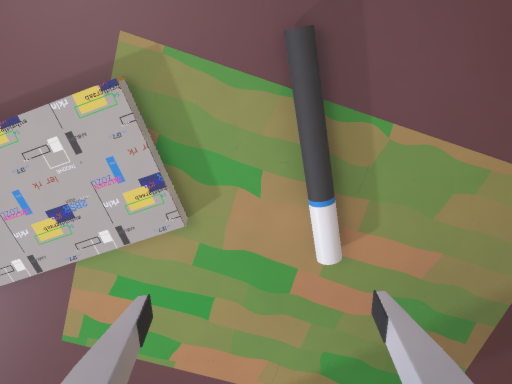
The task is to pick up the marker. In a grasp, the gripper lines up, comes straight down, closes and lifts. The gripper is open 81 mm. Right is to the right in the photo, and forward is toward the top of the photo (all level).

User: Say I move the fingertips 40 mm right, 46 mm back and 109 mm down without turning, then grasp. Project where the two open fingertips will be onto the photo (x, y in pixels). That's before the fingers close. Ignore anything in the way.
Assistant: [259, 260] and [380, 257]

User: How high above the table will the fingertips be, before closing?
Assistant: 2 mm

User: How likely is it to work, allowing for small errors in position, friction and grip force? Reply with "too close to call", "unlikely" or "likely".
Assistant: too close to call

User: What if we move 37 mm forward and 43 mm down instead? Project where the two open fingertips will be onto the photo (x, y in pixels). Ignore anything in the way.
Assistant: [167, 173] and [354, 169]

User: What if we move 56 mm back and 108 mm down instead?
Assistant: [199, 273] and [319, 270]

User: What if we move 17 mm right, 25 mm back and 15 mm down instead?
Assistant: [206, 332] and [396, 328]

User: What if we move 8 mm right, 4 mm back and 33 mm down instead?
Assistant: [187, 267] and [368, 264]

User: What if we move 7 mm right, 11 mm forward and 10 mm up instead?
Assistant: [162, 298] and [406, 293]
